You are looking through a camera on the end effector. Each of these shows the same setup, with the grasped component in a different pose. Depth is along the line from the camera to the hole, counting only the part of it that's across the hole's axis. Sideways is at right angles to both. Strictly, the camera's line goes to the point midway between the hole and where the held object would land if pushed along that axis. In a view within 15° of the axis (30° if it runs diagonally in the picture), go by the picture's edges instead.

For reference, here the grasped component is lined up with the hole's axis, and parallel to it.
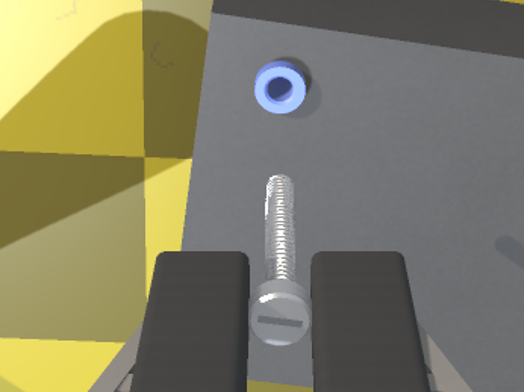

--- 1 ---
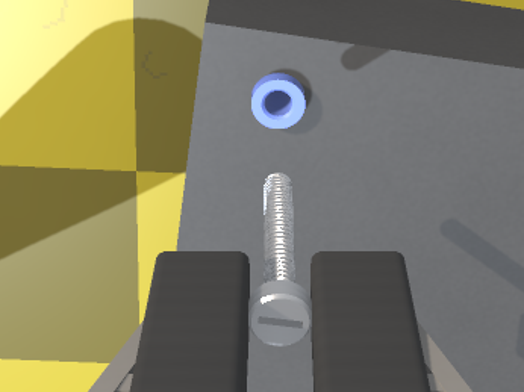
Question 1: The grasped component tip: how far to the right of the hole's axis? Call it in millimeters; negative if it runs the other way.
0
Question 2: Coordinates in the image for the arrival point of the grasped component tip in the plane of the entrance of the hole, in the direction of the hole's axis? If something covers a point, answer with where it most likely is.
(278, 114)

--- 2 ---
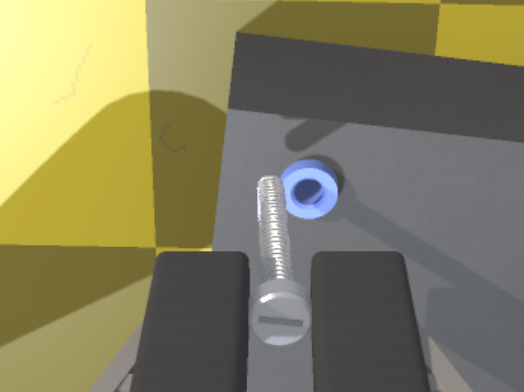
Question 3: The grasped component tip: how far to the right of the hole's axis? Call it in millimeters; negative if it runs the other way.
-4
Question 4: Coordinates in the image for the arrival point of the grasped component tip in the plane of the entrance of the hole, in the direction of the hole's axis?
(270, 166)

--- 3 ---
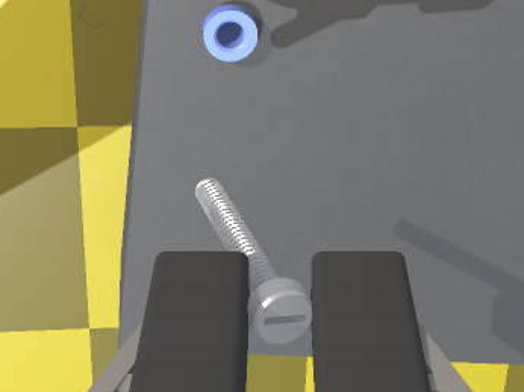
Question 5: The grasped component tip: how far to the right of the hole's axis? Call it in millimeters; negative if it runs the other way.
-6
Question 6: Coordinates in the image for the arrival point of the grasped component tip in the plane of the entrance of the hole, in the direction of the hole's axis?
(197, 104)

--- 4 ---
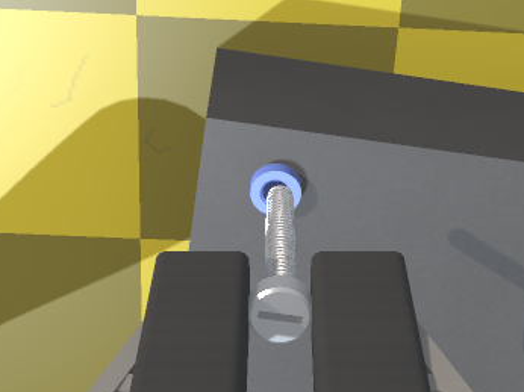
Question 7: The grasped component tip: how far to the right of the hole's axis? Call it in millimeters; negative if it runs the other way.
1
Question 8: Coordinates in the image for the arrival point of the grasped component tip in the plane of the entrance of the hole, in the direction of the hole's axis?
(280, 122)

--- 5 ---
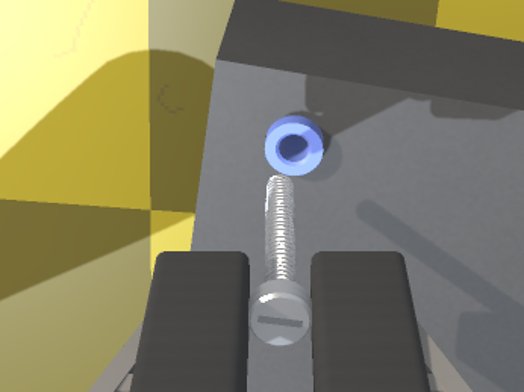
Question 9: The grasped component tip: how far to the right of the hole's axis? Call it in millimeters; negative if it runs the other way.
-1
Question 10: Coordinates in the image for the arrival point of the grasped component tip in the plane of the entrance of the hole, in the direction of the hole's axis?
(283, 158)

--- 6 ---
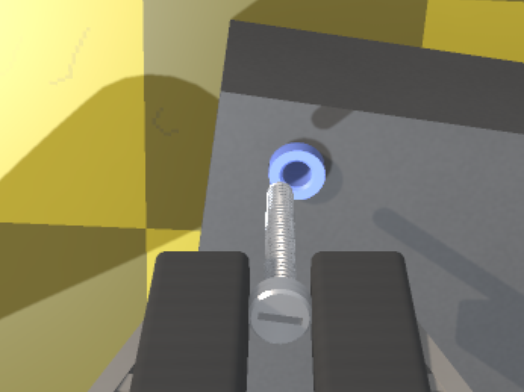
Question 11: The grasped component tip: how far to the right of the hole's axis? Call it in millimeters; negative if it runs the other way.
-2
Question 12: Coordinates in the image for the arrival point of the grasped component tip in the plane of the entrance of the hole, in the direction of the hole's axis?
(280, 154)

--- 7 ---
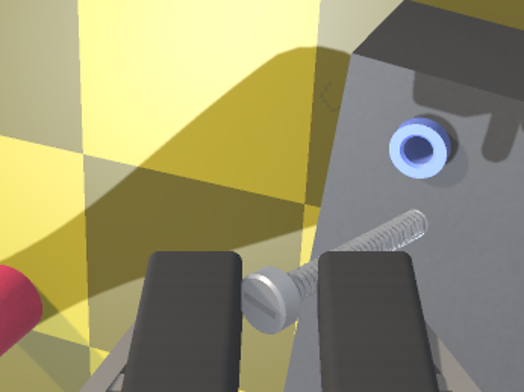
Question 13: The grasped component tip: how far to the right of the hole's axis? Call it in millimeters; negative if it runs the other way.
4
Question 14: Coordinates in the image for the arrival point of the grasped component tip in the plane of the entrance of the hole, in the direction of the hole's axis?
(439, 182)
